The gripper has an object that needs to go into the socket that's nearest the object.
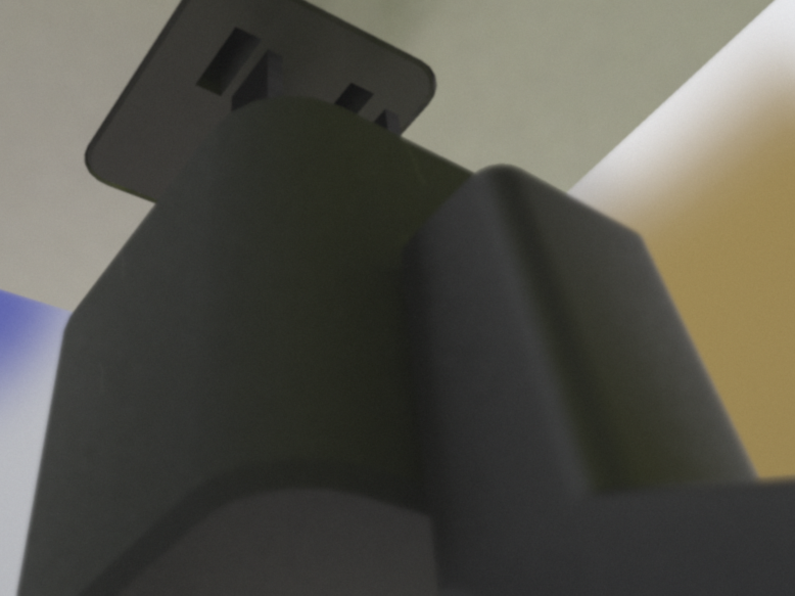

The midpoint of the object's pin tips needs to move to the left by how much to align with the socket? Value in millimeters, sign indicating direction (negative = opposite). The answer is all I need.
2.6
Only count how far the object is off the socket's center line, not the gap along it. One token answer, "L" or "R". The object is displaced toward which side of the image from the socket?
R
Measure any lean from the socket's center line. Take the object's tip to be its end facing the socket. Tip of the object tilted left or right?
Right
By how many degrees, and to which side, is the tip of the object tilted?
2.8° to the right
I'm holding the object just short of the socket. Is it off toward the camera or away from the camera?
It's off toward the camera.
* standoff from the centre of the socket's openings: 3.6 mm
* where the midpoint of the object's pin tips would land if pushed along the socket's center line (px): (284, 114)
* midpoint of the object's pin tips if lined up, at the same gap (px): (259, 149)
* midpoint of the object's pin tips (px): (286, 139)
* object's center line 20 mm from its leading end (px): (289, 302)
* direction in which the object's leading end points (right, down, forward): [-0.04, -0.71, 0.70]
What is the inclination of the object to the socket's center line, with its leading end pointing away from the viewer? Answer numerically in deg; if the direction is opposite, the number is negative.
-0.3
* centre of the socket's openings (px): (258, 125)
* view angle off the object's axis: 41.4 degrees
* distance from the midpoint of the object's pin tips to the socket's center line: 2.8 mm
